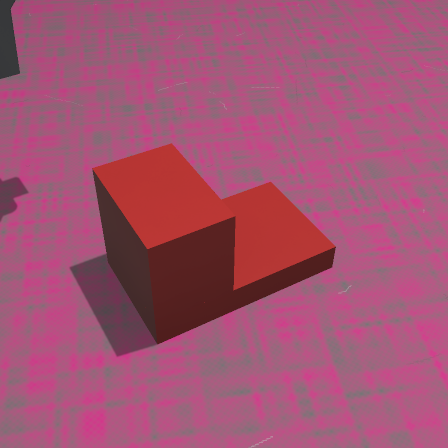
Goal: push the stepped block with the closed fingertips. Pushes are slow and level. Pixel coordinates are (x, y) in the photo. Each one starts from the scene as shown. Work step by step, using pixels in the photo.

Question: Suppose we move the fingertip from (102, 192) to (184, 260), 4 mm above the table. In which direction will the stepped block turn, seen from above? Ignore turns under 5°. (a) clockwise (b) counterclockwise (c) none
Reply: Center of mass: (190, 241)
Looking along the push, its line passes 1 mm left of the center of mass.
That leaves almost no lever to turn it.
Answer: c

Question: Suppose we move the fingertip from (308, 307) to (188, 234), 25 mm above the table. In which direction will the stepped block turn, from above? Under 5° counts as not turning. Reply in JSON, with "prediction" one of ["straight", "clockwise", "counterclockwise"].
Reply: Center of mass: (190, 241)
The line of the push goes through the center of mass.
The fingertip meets that side 40° from head-on, so it slides along it, and the force ends up left of the center of mass.
That turns it clockwise.
Answer: {"prediction": "clockwise"}

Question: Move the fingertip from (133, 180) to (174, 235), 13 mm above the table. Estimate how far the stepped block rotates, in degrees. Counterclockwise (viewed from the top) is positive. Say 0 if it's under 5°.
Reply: Center of mass: (190, 241)
Looking along the push, its line passes 1 mm right of the center of mass.
That leaves almost no lever to turn it.
Answer: 0

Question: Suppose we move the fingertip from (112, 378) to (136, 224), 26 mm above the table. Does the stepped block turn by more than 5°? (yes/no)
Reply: Center of mass: (190, 241)
Looking along the push, its line passes 23 mm left of the center of mass.
Pushing on the left turns it clockwise.
Answer: yes
